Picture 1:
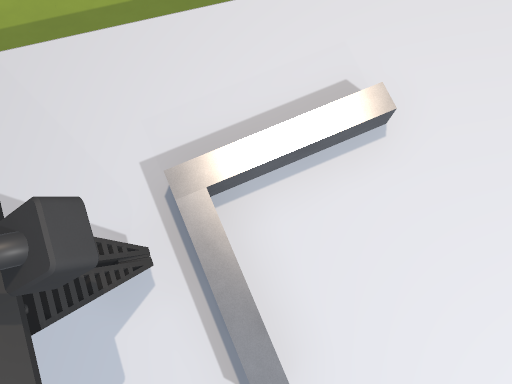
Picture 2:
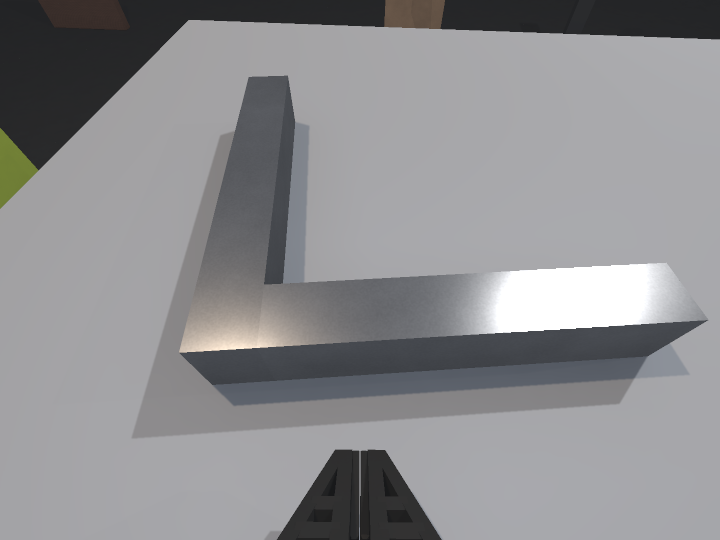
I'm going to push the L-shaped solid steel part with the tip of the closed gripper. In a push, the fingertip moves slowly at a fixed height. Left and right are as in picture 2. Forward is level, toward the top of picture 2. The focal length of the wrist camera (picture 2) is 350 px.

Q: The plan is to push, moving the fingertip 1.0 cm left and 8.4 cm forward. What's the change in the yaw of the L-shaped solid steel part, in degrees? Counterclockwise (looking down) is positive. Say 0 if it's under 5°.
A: 0

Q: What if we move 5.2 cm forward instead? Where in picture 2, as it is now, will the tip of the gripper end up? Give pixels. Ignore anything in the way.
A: [359, 301]

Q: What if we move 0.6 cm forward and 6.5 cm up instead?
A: [360, 351]

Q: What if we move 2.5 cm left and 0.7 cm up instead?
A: [255, 474]

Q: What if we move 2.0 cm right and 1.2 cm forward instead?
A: [433, 425]
